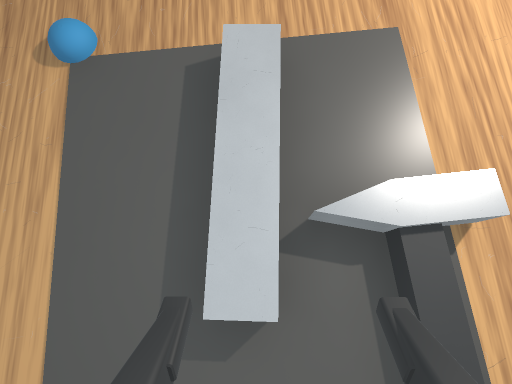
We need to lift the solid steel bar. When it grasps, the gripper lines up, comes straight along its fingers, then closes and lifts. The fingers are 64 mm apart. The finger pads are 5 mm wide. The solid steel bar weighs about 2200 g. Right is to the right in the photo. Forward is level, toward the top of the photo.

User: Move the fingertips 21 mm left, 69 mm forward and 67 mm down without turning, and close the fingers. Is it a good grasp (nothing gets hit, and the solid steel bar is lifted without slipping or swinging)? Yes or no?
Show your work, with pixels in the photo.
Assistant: Open fingertips: [189, 176] and [291, 175]
Their height above the table: 36 mm
Way in: clear.
Between the pads: nothing. They close 4 mm short of it.
Answer: No

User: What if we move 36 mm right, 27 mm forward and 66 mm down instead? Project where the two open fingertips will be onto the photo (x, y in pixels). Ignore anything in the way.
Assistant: [282, 242] and [393, 242]

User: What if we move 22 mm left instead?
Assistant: [130, 303] and [313, 304]

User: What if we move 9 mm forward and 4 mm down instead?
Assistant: [196, 276] and [369, 276]

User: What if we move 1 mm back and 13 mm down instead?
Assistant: [199, 303] and [364, 304]

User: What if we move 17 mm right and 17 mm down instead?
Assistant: [244, 299] and [405, 299]

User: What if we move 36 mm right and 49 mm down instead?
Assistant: [285, 293] and [413, 293]
